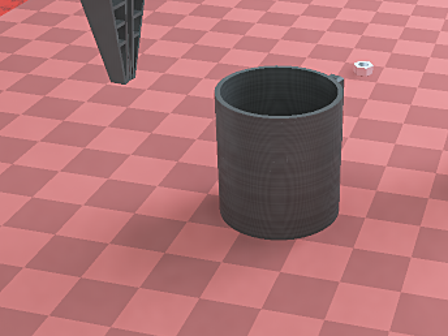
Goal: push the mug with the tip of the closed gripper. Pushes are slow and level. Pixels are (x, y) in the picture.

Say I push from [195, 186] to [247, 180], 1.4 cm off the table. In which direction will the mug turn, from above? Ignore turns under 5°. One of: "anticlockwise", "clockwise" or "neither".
clockwise
